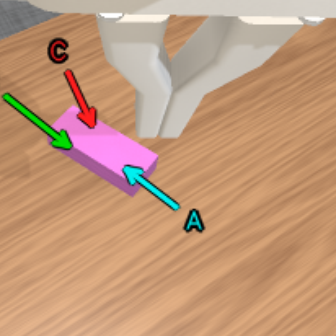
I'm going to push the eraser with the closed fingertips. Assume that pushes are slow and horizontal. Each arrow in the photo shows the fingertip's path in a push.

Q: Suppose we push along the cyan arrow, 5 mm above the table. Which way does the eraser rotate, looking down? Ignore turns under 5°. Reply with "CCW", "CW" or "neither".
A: neither
